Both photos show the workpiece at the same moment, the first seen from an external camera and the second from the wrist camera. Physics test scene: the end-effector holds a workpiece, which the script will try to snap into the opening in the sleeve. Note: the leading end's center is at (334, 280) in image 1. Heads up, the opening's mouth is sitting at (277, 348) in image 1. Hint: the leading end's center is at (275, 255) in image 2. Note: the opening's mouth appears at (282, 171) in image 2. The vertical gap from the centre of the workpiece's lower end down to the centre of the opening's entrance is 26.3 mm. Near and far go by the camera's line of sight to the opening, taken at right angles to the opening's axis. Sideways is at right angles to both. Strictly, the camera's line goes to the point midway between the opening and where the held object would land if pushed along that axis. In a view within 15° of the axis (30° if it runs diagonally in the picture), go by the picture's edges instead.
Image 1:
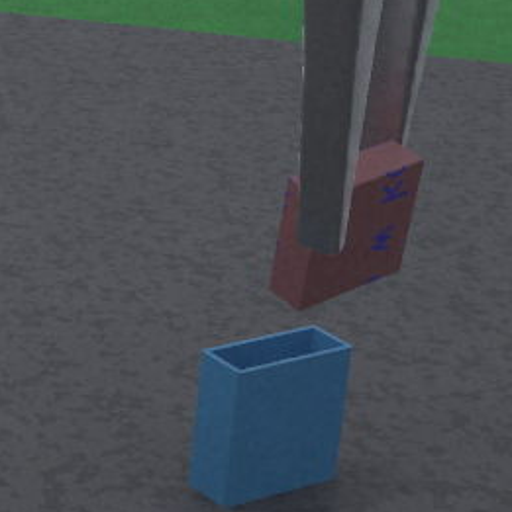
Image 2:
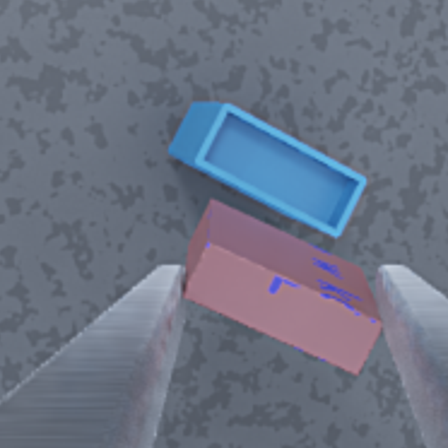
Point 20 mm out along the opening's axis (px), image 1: (286, 278)
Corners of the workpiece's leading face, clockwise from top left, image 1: (268, 290), (368, 250), (399, 271), (298, 312)
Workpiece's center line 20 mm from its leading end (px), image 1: (347, 215)
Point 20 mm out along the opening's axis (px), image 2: (307, 178)
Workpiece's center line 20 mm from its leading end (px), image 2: (280, 285)
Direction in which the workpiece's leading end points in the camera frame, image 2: [-0.04, -0.17, 0.99]
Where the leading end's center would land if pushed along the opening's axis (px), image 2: (245, 238)
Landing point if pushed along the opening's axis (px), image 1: (322, 375)
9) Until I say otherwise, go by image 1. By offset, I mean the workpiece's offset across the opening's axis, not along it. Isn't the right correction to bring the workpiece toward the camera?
No
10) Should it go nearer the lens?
No
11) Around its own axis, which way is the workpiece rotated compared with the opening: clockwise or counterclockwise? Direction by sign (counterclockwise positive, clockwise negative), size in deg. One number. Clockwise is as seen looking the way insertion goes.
3
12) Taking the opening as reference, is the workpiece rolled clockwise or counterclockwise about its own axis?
Counterclockwise
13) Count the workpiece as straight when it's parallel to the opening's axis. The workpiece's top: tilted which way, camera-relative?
Toward the camera.
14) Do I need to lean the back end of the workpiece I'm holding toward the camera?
No.
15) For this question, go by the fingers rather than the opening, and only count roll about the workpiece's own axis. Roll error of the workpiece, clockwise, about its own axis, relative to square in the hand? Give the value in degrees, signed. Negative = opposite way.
26
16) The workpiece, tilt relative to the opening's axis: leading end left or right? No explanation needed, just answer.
Left
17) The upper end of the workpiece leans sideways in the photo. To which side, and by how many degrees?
Right, 3°
